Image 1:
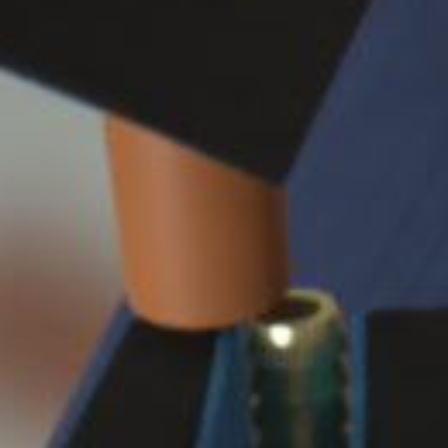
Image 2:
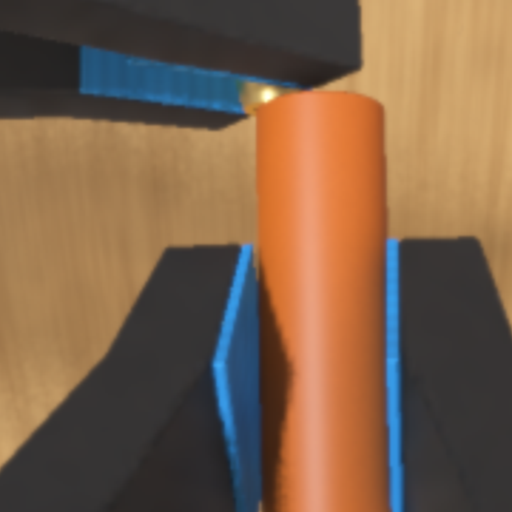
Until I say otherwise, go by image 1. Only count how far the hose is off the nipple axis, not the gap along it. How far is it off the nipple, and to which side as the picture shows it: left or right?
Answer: 6.9 mm to the left
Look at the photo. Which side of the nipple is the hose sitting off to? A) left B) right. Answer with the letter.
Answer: A
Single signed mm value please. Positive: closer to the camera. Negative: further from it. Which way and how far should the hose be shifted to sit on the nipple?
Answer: 2.0
